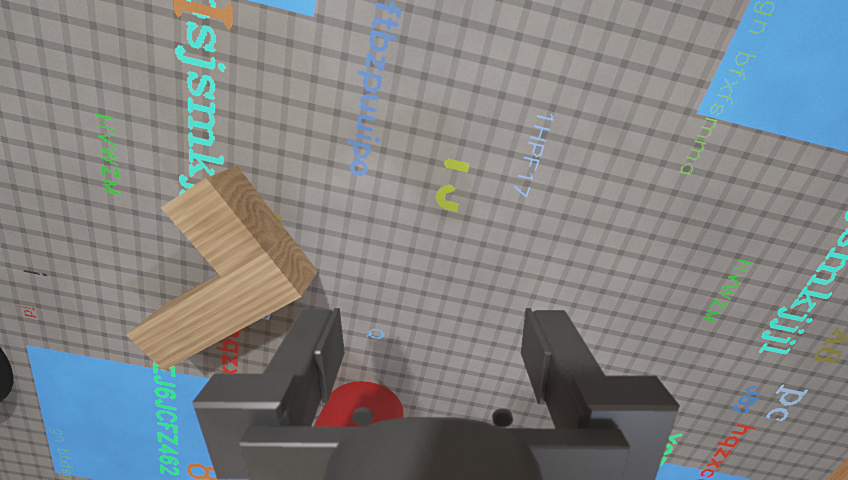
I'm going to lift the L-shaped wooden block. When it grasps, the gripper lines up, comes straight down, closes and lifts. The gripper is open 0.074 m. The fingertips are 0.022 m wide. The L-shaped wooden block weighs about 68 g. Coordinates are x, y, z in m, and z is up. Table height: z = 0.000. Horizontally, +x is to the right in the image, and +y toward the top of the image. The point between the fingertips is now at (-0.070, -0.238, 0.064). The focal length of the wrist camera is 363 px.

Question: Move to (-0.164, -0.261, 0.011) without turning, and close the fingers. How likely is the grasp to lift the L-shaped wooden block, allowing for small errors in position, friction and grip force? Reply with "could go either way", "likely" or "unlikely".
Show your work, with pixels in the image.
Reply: Open fingertips: (204, 307) and (332, 307)
Their height above the table: 0.011 m
Way in: a finger hits the L-shaped wooden block at (179, 308).
Answer: unlikely
